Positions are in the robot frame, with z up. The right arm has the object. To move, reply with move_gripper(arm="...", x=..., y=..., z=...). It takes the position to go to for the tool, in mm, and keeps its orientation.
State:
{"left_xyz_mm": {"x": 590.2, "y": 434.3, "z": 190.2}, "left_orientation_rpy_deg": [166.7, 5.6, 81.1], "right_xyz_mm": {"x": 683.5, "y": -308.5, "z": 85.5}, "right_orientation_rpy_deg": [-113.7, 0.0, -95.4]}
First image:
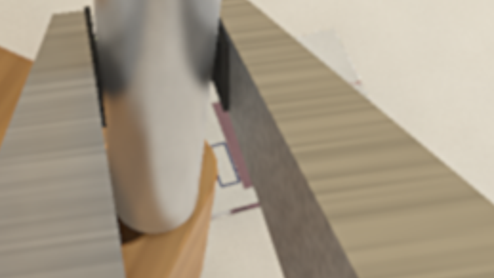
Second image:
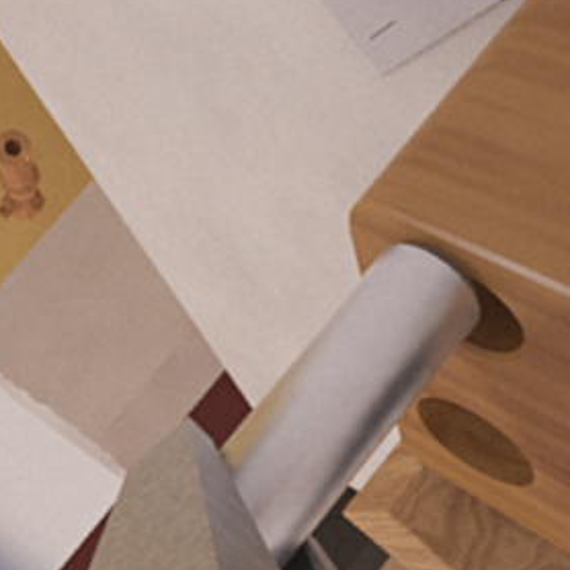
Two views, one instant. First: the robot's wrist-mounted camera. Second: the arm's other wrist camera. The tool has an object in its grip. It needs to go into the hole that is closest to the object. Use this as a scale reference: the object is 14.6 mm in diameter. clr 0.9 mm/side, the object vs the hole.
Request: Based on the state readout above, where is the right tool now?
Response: {"x": 683.5, "y": -308.5, "z": 85.5}

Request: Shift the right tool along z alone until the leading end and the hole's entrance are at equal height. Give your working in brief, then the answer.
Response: Now at {"x": 683.5, "y": -308.5, "z": 85.5}
Move by {"x": 0.0, "y": 0.0, "z": -0.2}
x: 683.5 + 0.0 = 683.5
y: -308.5 + 0.0 = -308.5
z: 85.5 - 0.2 = 85.3
Final answer: move_gripper(arm="right", x=683.5, y=-308.5, z=85.3)
